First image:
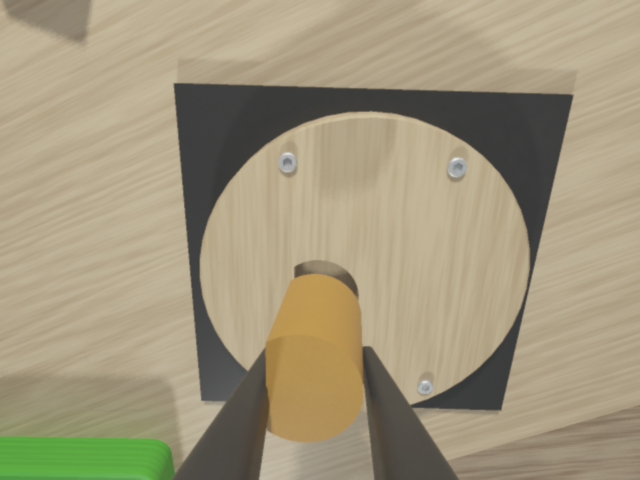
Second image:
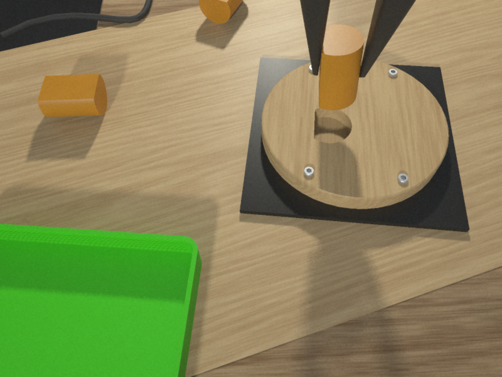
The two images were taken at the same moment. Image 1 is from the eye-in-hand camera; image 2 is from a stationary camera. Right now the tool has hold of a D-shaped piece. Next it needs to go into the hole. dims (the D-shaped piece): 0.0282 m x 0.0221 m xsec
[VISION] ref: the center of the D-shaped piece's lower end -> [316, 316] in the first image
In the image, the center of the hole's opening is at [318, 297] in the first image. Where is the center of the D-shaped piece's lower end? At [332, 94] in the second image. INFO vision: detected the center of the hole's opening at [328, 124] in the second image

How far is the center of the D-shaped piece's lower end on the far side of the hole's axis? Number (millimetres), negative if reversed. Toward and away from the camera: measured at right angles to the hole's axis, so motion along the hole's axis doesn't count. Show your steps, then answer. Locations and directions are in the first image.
The first image: leading end at [316, 316], hole at [318, 297]
The second image: leading end at [332, 94], hole at [328, 124]
Let g be the gap along the axis, d the offset away from the first image's camera, and s the offset to the right in the first image
s ≈ -0.5 mm
In the first image it looks 6.0 mm out along the axis: 0.49 g + 0.87 d = 6.0
In the second image it looks 18.0 mm out along the axis: 0.66 g - 0.75 d + 0.11 s = 18.0
Solving: g = 21.5 mm, d = -5.2 mm
Answer: -5.2
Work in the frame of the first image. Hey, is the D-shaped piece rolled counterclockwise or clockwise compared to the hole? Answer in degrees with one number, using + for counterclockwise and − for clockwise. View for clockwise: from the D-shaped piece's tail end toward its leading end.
1
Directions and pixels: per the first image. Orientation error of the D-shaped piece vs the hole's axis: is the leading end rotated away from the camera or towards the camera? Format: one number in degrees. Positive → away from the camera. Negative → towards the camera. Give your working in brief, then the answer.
If it were straight, the D-shaped piece would be seen about 32° from end-on
It's seen about 27° from end-on
Its tail end leans 32 - 27 = 5° towards the camera, so its leading end points away from the camera
Answer: 5
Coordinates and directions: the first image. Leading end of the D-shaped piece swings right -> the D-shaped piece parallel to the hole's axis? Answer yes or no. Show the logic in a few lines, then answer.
Leading end at [316, 316]
30 mm back along its center line: [304, 372]
If it were straight, that would be at [314, 382]
The difference has a component of 9.4 px left
At about 4.1 px/mm, that's 9.4 / 4.1 = 2.3 mm
Its tail end leans asin(2.3 / 30) = 4° that way, so its leading end points right
Answer: No
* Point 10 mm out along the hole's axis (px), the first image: [317, 311]
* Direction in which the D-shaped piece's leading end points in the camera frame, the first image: [0.09, -0.26, 0.96]
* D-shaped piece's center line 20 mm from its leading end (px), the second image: [334, 66]
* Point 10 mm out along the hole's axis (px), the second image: [330, 113]
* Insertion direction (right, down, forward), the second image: [0.03, 0.52, 0.85]
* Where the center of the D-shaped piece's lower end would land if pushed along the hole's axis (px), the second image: [327, 118]
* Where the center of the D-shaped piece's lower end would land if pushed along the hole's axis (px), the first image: [317, 284]
